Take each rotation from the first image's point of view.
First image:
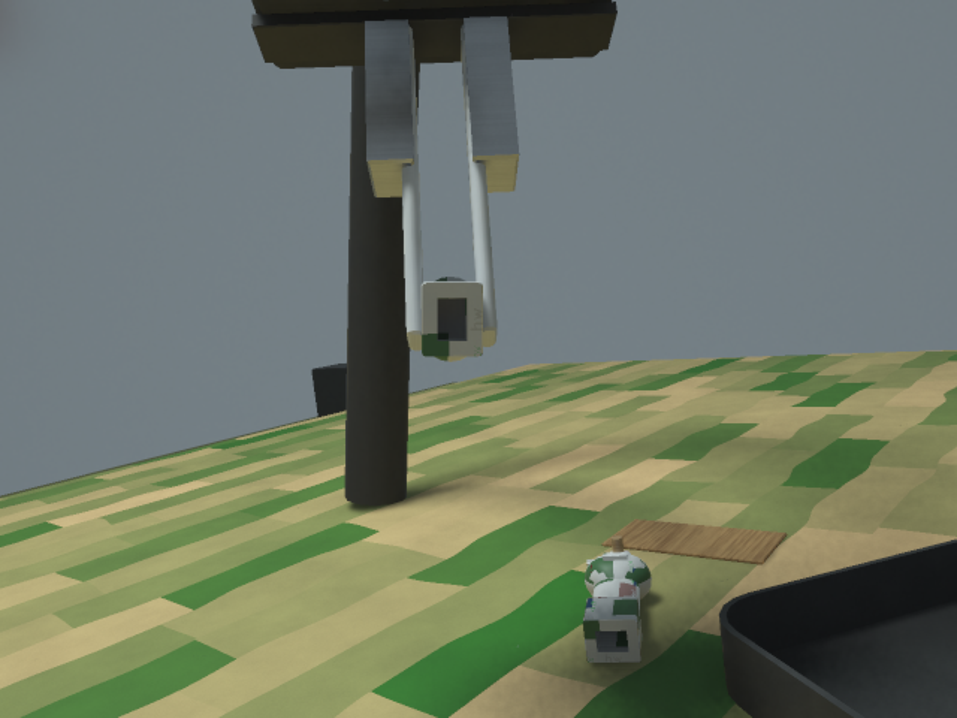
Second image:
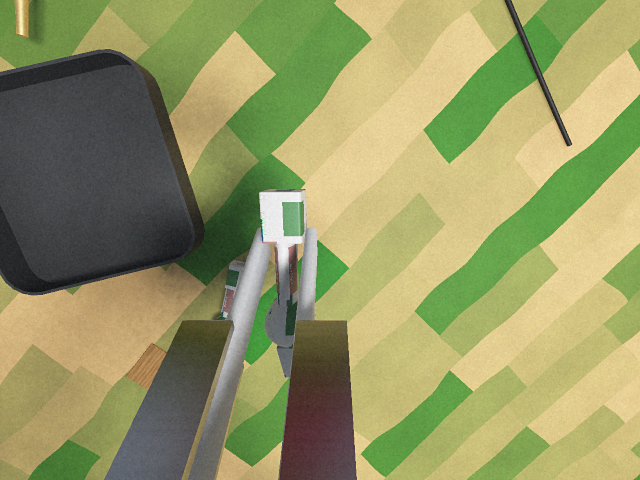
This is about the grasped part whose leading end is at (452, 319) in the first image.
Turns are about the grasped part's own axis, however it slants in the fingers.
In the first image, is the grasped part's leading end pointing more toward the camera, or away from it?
toward

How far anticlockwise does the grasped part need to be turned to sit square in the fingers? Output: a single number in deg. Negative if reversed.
+2

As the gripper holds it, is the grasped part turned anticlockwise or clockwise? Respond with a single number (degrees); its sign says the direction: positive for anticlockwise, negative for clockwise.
-2
